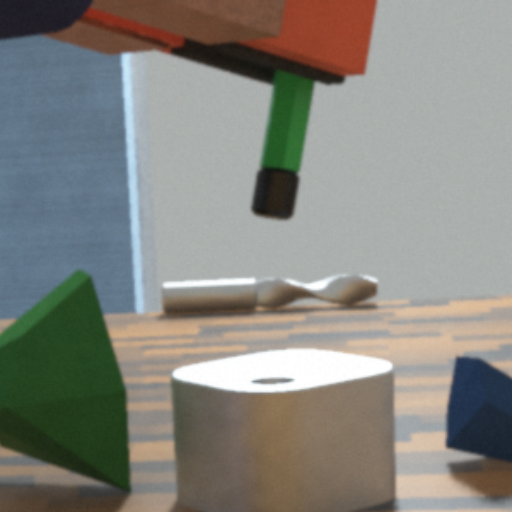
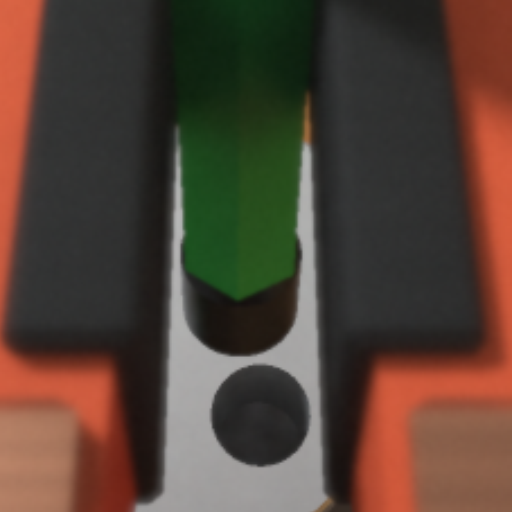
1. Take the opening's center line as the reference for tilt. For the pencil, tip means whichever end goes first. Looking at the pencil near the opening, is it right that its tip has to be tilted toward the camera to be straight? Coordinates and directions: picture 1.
No
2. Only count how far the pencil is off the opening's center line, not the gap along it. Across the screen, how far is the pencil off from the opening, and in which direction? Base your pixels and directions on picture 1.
1.0 mm to the right
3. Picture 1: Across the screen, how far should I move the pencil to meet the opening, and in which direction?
1.0 mm to the left
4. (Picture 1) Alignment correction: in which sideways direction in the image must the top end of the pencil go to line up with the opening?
Left
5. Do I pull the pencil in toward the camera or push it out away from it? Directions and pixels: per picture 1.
Pull it in toward the camera, 3.5 mm.
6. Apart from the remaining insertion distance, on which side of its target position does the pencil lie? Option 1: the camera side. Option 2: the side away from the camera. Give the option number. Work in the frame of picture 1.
2
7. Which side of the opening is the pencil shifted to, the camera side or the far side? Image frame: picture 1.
The far side, 3.5 mm.
